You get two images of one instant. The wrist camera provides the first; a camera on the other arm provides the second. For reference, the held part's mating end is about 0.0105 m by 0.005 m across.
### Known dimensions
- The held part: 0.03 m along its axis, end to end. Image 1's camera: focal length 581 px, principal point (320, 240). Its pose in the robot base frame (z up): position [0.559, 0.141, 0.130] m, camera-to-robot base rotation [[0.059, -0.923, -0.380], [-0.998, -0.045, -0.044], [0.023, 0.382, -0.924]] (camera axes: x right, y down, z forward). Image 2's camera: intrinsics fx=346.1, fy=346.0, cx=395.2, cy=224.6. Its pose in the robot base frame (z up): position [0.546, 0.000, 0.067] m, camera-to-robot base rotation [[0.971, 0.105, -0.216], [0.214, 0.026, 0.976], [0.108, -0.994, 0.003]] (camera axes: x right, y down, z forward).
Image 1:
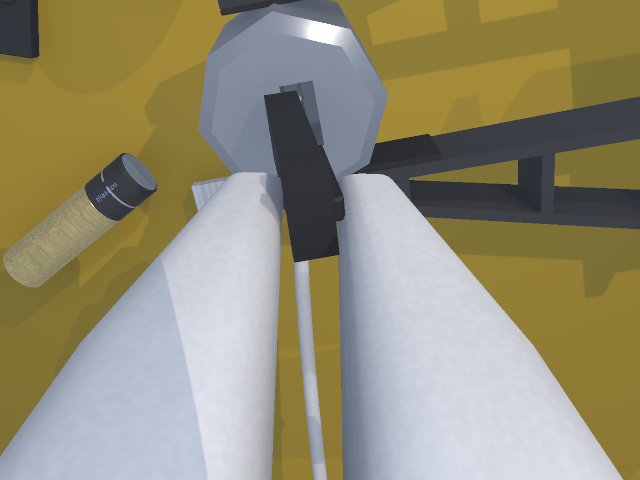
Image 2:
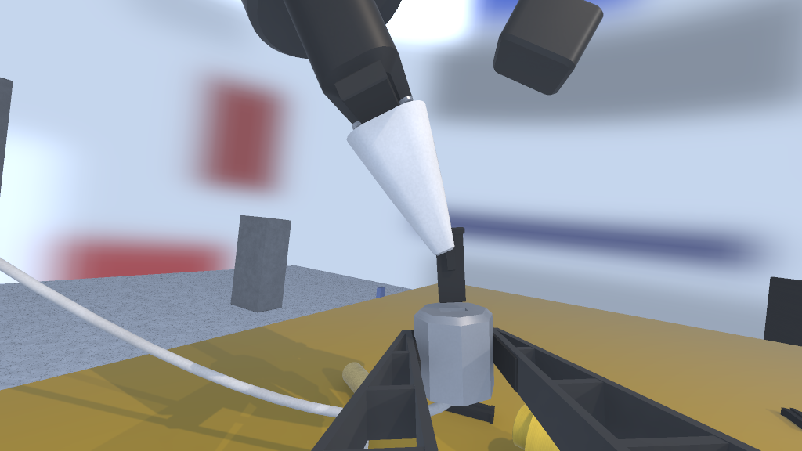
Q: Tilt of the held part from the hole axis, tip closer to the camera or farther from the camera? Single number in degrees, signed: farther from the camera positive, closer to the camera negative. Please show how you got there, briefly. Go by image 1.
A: If it were straight, the held part would be seen about 19° from end-on
It's seen about 21° from end-on
Its back end leans 21 - 19 = 2° farther from the camera, so its tip points closer to the camera
=> -2

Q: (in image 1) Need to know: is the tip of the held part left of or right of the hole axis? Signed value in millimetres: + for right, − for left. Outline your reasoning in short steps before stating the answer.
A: Tip at (284, 124), hole at (302, 116)
Gap along the axis ≈ 3.0 mm
Pushed straight in, it lands at (284, 118)
Its miss has a component of 17.6 px left
Scale that way ≈ 6.2 px/mm
Offset = 17.6 / 6.2 = 2.8 mm
=> -2.8

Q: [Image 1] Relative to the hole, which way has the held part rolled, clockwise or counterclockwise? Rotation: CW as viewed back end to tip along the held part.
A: Clockwise

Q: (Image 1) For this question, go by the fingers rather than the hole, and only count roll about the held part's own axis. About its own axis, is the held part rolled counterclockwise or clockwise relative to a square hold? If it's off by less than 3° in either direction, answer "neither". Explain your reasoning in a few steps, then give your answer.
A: Across its tip, its midline runs from (268, 127) to (300, 122)
Square in the fingers, that would run from (268, 125) to (300, 124)
So it's rolled about 7° counterclockwise
=> Counterclockwise

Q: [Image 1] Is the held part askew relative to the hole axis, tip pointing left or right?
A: Left

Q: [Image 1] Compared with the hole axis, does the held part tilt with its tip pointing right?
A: No
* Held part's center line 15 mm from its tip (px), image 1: (295, 163)
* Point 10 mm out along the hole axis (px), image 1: (303, 138)
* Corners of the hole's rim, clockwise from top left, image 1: (279, 86), (312, 80), (324, 144), (292, 150)
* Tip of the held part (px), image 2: (452, 300)
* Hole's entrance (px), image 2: (453, 309)
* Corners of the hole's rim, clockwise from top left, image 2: (438, 308), (465, 307), (468, 310), (440, 311)
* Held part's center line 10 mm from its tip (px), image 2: (450, 276)
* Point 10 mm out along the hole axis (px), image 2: (452, 284)
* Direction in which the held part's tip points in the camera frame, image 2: [0.07, 0.99, 0.10]
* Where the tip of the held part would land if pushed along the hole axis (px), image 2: (452, 308)

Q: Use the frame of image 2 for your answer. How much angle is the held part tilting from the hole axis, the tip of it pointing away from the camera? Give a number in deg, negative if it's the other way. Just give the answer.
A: 6

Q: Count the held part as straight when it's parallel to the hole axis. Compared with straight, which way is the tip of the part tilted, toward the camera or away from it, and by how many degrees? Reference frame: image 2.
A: Away from the camera, 6°
